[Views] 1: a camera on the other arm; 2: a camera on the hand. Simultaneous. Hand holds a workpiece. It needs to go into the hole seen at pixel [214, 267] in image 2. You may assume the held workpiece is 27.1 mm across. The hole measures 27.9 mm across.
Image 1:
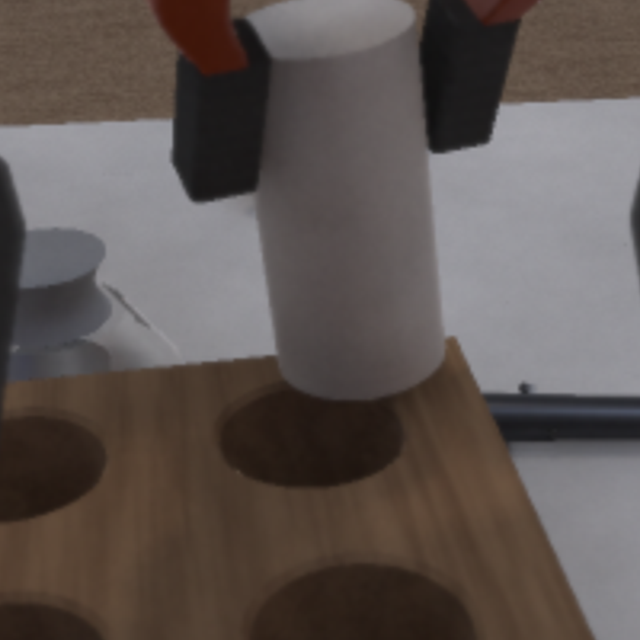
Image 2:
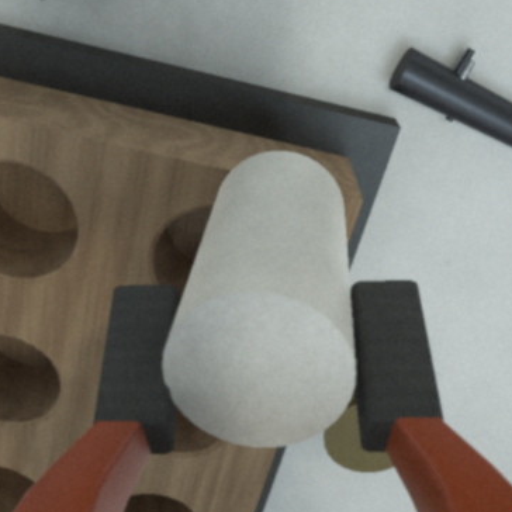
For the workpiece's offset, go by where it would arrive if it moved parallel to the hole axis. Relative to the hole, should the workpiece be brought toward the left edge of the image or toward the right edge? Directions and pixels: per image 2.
It should be brought toward the left edge.
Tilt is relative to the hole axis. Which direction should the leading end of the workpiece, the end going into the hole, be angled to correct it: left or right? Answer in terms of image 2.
left
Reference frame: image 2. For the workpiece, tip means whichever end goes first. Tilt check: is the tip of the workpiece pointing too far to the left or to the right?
right
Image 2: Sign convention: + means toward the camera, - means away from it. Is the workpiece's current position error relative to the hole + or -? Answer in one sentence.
The error is +.
